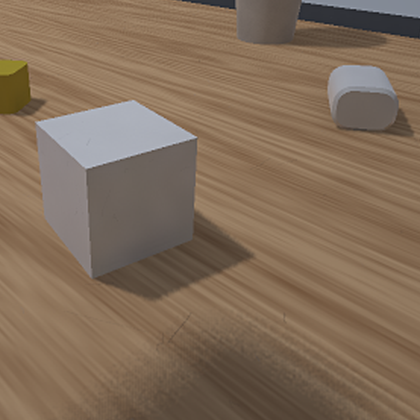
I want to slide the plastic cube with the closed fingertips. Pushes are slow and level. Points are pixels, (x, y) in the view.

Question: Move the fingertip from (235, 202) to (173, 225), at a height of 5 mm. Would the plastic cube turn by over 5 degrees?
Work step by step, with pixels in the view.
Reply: In the view, it goes mostly left.
The center of mass is at (114, 181). Projected to the push's height, it's at (115, 217).
The push's line passes below the center of mass.
Pushing left, below the center of mass, turns it clockwise.
Answer: Yes.
